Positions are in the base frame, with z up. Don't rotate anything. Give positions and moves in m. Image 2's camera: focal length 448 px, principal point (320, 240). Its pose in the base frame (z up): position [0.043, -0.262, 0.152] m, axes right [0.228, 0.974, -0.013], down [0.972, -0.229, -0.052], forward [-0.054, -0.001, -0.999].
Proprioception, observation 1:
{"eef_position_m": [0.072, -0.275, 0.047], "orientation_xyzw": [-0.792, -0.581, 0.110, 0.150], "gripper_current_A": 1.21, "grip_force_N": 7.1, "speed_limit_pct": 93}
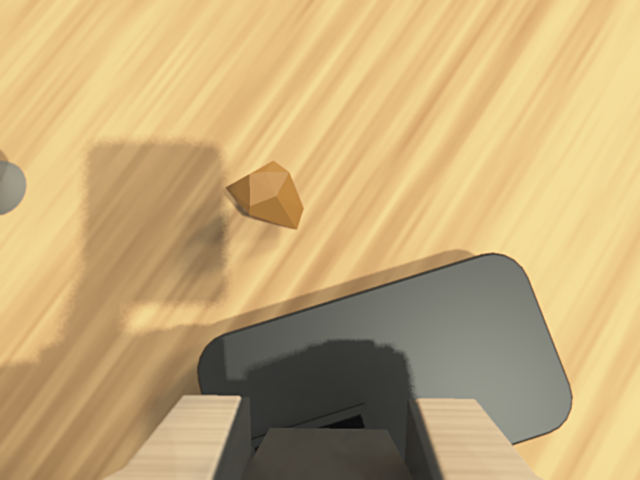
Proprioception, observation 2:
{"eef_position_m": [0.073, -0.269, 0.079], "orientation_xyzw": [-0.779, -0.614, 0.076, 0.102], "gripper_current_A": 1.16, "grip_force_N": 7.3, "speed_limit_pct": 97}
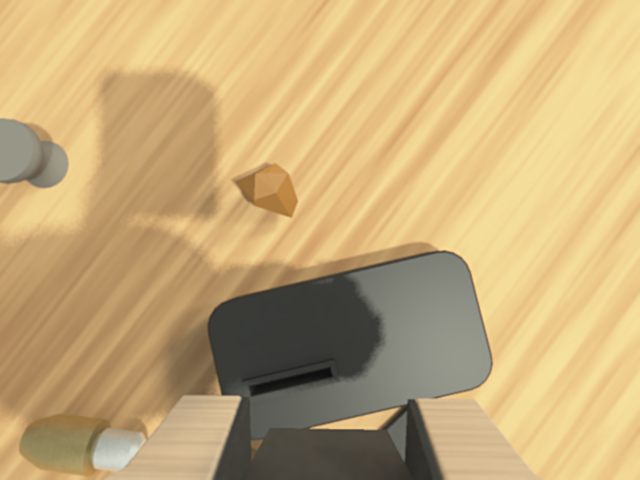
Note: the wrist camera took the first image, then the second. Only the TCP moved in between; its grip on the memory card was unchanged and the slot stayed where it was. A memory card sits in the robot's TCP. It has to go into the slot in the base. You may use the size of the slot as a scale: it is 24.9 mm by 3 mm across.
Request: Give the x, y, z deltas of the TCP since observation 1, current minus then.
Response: [0.001, 0.006, 0.032]
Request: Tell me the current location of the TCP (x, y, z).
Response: [0.073, -0.269, 0.079]
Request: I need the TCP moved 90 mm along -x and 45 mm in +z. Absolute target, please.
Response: [-0.017, -0.269, 0.124]
